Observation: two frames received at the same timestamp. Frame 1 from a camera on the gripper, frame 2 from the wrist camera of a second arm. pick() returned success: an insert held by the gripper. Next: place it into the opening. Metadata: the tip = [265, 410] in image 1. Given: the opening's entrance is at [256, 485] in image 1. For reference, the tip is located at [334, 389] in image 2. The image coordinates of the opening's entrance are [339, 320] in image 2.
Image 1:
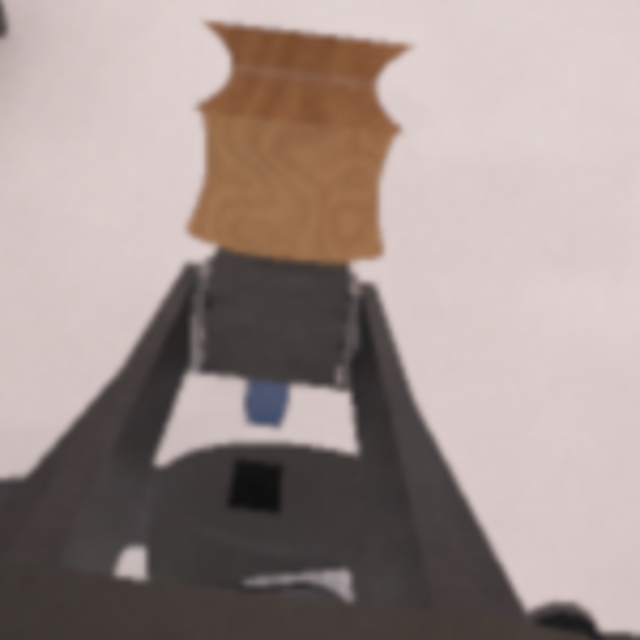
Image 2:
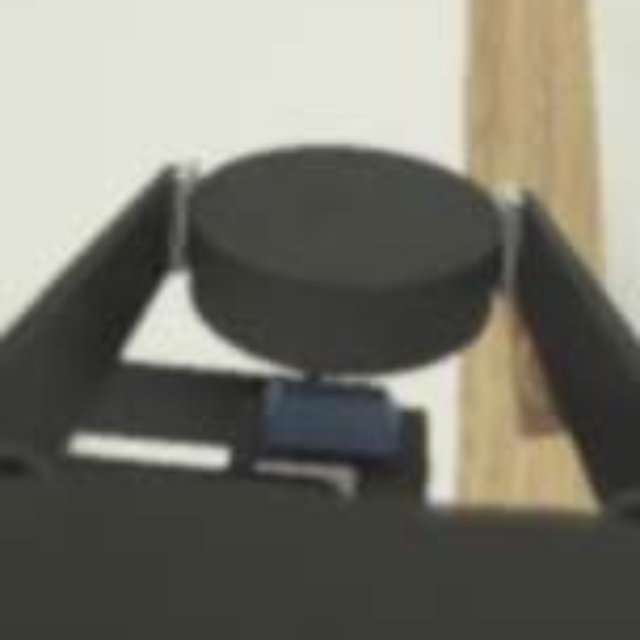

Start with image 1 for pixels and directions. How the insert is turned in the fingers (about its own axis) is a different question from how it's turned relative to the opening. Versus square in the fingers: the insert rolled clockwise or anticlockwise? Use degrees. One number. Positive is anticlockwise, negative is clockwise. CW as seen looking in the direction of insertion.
0
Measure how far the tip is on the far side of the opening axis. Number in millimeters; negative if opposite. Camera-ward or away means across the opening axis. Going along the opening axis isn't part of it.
0
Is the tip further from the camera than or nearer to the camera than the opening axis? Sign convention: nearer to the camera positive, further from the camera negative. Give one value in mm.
0
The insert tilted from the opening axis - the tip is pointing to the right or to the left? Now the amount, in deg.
0°
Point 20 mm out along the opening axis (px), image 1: [270, 369]
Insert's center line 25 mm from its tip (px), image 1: [282, 258]
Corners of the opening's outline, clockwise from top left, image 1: [234, 458], [284, 464], [281, 514], [225, 508]
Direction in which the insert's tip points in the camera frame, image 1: [-0.11, 0.98, 0.17]
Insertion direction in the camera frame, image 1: [-0.11, 0.98, 0.17]
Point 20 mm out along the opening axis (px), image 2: [331, 424]
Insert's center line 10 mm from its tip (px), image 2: [330, 439]
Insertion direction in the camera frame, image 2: [0.09, -0.91, -0.40]
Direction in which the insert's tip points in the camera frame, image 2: [0.09, -0.91, -0.40]
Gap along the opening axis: 13 mm
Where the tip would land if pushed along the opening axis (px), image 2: [339, 320]
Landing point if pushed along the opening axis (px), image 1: [256, 485]
